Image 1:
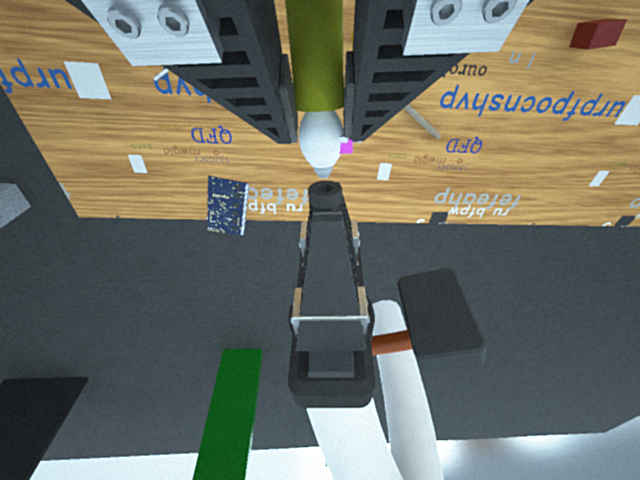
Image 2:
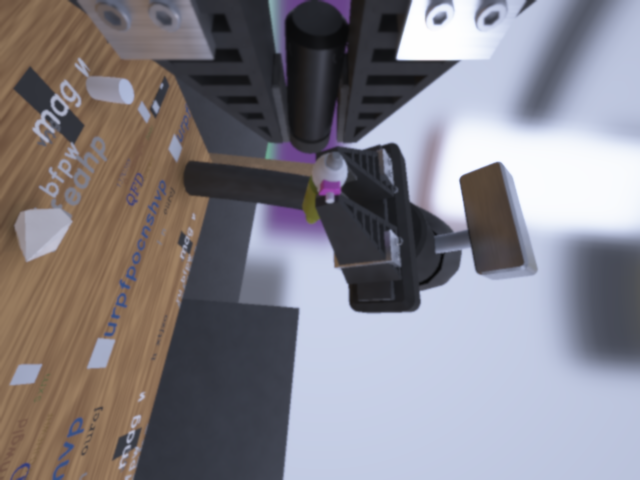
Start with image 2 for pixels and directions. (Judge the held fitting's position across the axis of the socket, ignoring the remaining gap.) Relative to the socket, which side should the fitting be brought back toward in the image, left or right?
Left

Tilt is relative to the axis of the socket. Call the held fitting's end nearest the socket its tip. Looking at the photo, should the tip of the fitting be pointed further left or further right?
It should be pointed further left.
